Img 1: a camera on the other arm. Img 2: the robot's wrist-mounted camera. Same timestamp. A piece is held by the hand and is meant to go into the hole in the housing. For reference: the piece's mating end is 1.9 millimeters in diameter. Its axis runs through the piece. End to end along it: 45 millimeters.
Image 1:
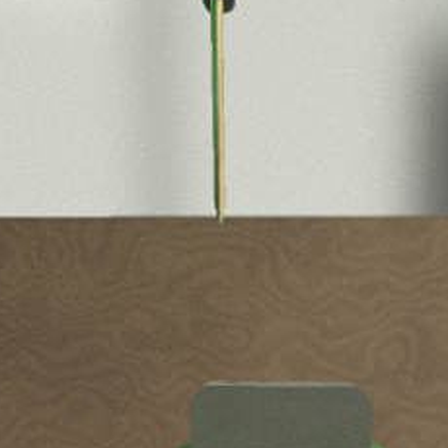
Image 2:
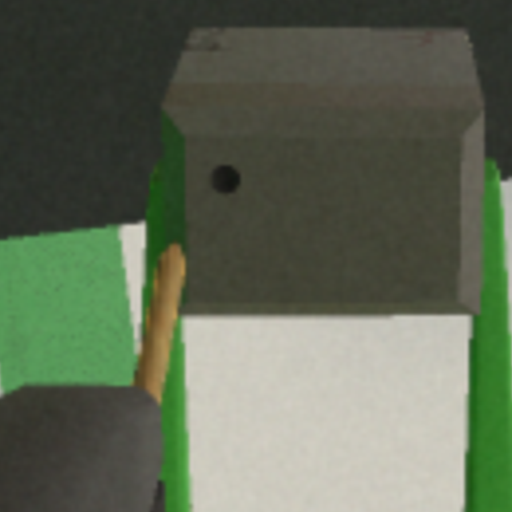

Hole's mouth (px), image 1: (229, 382)
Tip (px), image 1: (220, 223)
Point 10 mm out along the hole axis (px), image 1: (229, 318)
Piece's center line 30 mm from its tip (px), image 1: (216, 17)
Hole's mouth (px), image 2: (225, 179)
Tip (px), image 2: (175, 244)
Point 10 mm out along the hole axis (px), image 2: (216, 217)
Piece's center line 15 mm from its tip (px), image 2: (153, 358)
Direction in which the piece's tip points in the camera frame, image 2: [-0.06, -0.40, 0.91]
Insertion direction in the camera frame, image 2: [-0.07, -0.26, 0.96]
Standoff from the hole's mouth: 25 mm
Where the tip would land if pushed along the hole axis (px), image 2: (204, 144)
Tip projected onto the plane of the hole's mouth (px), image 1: (220, 381)

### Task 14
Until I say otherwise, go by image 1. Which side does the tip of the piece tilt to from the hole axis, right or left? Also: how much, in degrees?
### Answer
Right, 1°

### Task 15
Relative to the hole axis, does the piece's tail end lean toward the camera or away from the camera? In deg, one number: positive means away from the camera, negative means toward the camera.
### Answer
-9

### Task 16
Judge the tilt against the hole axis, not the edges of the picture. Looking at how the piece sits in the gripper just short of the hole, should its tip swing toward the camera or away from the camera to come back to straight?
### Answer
Its tip should swing 9° toward the camera.

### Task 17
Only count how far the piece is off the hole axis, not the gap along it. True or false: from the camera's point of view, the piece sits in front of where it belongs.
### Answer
False

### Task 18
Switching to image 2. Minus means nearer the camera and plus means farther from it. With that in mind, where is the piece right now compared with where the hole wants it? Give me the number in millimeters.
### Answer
-2 mm

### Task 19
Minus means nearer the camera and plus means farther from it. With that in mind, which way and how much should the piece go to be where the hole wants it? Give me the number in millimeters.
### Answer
+2 mm
